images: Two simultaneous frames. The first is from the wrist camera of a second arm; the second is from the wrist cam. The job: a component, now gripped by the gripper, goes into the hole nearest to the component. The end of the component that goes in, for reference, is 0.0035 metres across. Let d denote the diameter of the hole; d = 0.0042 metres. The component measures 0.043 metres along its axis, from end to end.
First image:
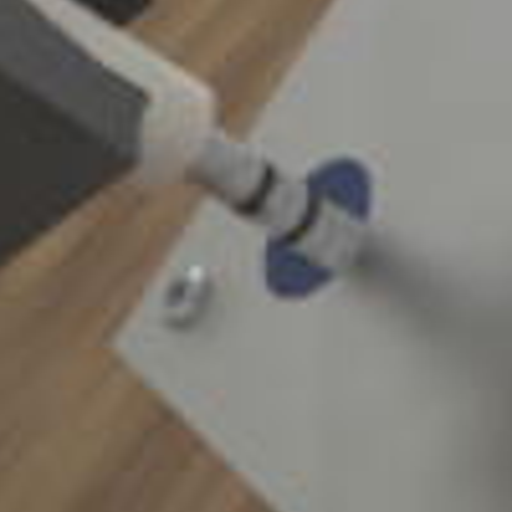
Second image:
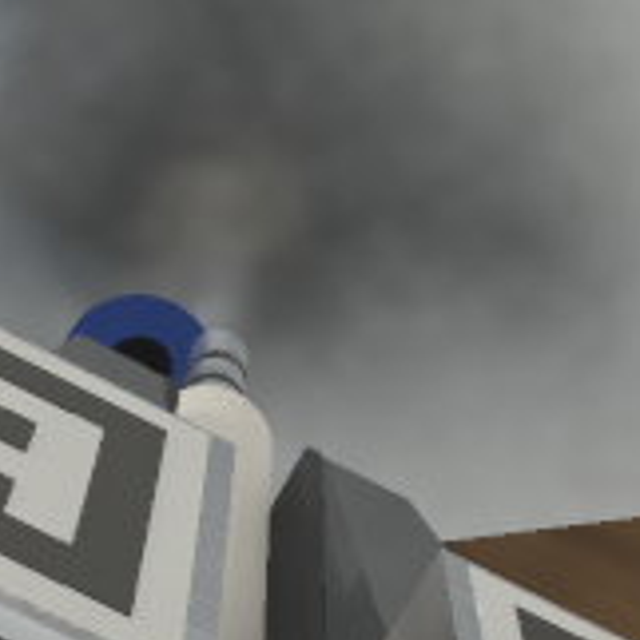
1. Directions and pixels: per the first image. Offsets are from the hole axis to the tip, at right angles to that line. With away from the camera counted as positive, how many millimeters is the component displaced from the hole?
-5 mm
